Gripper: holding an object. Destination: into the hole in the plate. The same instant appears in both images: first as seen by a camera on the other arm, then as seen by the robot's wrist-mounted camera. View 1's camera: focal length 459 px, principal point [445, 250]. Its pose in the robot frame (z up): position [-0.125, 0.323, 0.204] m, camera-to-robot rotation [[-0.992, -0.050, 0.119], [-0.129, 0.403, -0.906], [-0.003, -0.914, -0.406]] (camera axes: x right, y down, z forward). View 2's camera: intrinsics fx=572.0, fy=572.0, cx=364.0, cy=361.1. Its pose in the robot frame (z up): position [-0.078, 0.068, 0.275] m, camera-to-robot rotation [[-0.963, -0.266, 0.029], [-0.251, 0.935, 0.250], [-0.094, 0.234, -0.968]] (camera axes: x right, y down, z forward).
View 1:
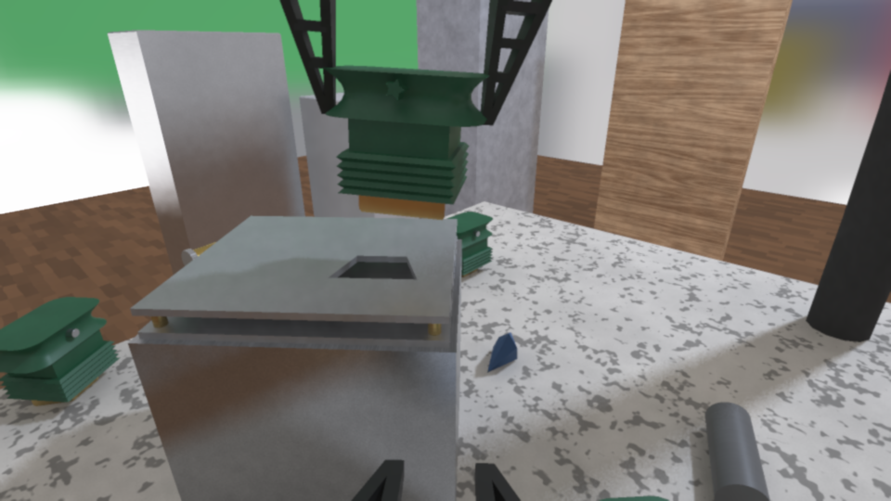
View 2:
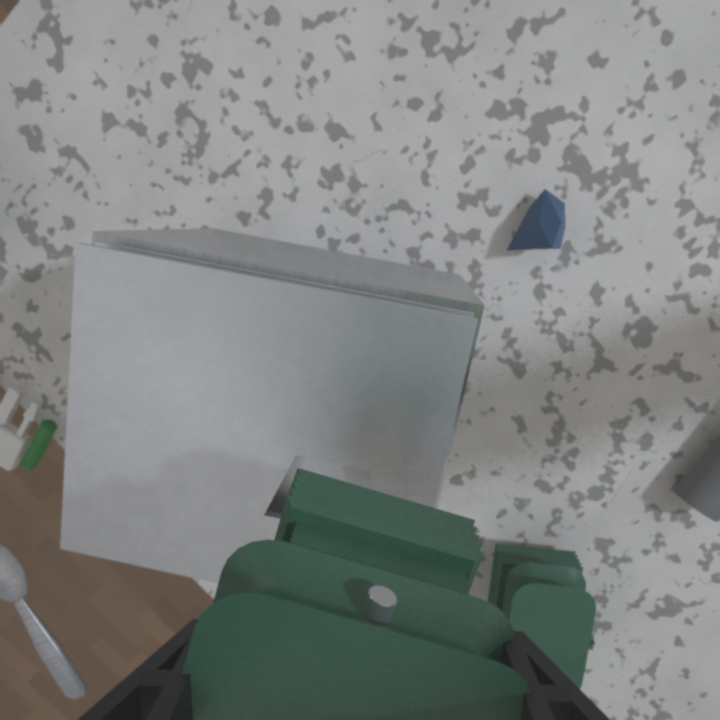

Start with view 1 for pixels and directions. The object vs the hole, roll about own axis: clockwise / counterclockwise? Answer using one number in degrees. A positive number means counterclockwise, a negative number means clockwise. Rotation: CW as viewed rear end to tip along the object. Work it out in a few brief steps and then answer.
Across its tip, its midline runs from [370, 204] to [445, 212]
Matched to the hole, that would run from [368, 205] to [445, 210]
So it's rolled about 7° clockwise
So: -7
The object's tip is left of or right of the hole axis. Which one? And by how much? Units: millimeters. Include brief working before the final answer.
Tip at [407, 208], hole at [377, 266]
Gap along the axis ≈ 25.6 mm
Pushed straight in, it lands at [409, 264]
Its miss has a component of 32.1 px right
Scale that way ≈ 2.34 px/mm
Offset = 32.1 / 2.34 = 13.7 mm
So: Right, 13.7 mm
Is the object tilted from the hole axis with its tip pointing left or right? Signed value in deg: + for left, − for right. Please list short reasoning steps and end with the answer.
Tip at [407, 208]
50 mm back along its center line: [409, 78]
If it were straight, that would be at [402, 78]
The difference has a component of 7.1 px right
At about 2.75 px/mm, that's 7.1 / 2.75 = 2.6 mm
Its rear end leans asin(2.6 / 50) = 3° that way, so its tip points left
So: 3
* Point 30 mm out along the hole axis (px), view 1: [372, 199]
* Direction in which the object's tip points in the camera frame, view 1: [-0.05, 0.91, 0.41]
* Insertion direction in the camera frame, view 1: [0.00, 0.91, 0.41]
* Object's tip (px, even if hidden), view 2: [364, 543]
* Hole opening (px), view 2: [326, 495]
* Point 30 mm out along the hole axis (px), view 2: [308, 550]
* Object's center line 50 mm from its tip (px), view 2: [351, 702]
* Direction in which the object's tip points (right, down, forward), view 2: [0.04, -0.24, 0.97]
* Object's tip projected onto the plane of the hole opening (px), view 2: [372, 497]
